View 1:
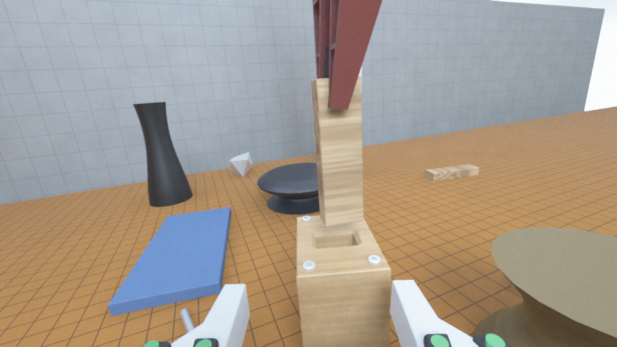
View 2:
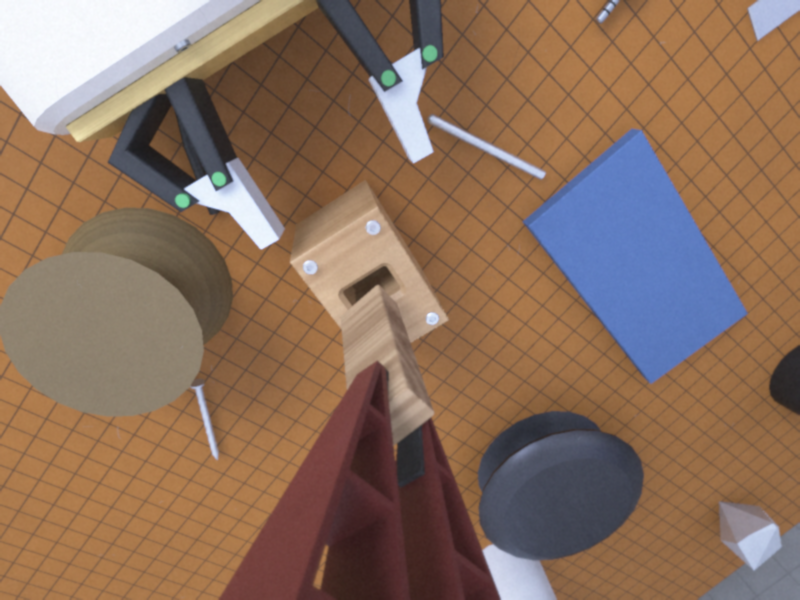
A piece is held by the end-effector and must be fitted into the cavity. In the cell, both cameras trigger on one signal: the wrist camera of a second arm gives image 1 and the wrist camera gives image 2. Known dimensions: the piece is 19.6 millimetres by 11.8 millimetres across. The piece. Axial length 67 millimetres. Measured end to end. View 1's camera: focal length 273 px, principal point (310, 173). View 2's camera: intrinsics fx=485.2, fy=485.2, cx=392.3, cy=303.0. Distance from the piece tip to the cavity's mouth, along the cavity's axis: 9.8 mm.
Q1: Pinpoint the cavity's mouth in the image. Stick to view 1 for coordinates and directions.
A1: (335, 238)

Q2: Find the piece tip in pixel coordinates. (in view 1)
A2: (341, 218)

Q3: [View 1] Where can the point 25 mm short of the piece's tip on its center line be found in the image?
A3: (339, 171)

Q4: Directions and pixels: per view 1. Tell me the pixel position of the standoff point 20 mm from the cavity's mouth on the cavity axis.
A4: (333, 201)

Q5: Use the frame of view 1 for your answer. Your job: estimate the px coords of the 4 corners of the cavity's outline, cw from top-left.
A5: (314, 233), (353, 230), (358, 243), (316, 246)

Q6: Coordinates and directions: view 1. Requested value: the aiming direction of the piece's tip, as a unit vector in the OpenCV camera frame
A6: [0.07, 0.96, 0.28]

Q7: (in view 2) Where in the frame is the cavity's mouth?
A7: (372, 292)

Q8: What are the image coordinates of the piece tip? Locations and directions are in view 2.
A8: (369, 310)

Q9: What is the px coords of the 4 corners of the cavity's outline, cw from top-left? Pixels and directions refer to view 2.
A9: (341, 293), (386, 266), (402, 291), (359, 317)

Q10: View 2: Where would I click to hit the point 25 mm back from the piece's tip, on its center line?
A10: (375, 342)

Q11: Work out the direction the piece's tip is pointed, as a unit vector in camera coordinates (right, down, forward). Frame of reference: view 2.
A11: [-0.13, -0.42, 0.90]

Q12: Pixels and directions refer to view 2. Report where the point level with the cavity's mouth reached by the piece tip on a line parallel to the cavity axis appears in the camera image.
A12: (366, 300)

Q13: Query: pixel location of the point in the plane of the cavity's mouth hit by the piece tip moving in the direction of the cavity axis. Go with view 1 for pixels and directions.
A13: (342, 236)

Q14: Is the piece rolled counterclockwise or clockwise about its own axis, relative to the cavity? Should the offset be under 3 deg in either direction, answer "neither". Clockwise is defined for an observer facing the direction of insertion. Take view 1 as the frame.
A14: counterclockwise

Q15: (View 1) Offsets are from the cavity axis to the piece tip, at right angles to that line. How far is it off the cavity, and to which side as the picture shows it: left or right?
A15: 3 mm to the right

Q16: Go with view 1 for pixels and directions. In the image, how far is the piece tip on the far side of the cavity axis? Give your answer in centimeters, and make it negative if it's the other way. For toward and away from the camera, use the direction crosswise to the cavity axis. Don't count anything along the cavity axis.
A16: 0.2
